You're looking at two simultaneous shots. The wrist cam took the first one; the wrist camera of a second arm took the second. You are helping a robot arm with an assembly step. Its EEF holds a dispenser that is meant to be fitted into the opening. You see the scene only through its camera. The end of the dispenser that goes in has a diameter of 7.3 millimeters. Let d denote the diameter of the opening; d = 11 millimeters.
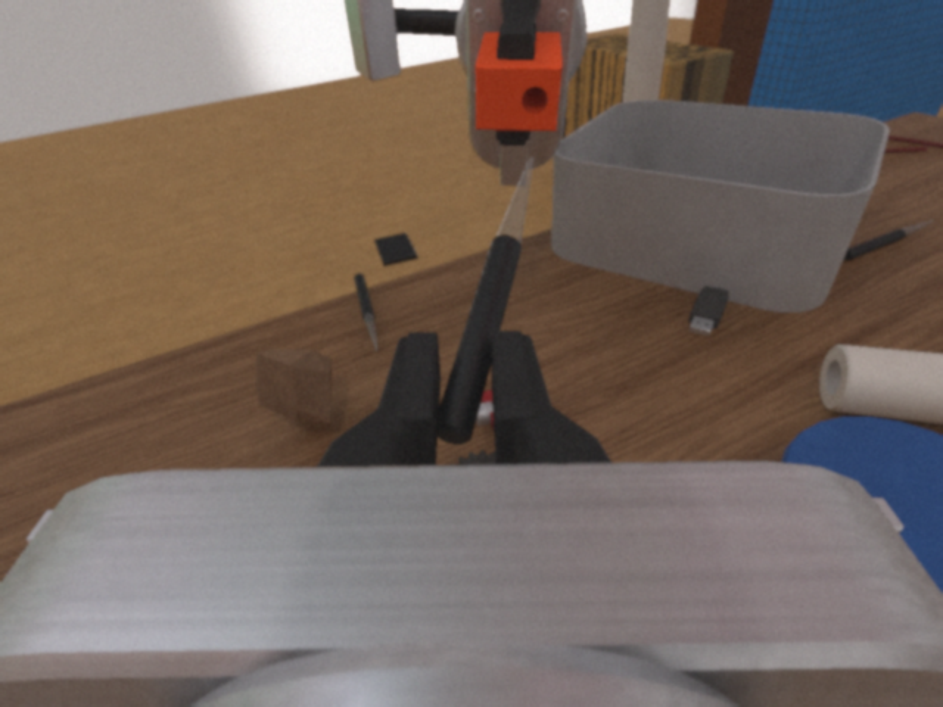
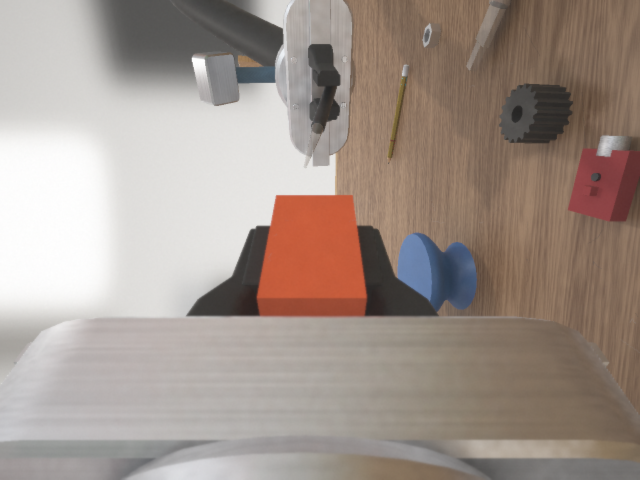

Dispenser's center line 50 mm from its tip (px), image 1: (499,271)
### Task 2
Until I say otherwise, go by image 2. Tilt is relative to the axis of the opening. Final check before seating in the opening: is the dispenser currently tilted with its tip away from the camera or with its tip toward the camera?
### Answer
It is tilted with its tip 9.0° away from the camera.
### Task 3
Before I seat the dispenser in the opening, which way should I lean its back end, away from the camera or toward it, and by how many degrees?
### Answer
Away from the camera, by 9.0 degrees.
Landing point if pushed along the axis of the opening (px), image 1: (534,84)
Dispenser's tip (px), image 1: (531,158)
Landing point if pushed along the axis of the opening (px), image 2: (299,247)
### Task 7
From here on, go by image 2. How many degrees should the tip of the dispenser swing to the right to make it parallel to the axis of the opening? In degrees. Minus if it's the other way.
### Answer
+8.9
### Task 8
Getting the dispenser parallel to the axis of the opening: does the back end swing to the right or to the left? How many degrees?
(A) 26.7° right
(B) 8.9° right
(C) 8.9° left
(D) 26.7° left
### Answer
C
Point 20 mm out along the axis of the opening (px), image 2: (315,218)
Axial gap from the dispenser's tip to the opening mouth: 65.8 mm
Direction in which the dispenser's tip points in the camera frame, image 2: [-0.16, 0.73, -0.66]
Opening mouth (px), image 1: (534,100)
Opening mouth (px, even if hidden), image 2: (315,248)
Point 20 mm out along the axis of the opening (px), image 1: (533,120)
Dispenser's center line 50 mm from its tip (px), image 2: (320,120)
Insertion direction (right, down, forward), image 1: [0.10, -0.72, 0.69]
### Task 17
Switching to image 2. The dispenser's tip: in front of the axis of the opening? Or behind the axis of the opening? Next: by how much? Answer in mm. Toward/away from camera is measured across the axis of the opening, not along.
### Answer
In front, 0.1 mm
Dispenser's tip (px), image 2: (305,167)
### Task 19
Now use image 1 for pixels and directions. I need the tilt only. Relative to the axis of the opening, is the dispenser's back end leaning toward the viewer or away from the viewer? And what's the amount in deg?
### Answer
Away, 9.2°
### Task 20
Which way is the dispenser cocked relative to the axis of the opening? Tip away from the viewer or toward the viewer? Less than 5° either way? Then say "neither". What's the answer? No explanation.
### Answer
Toward
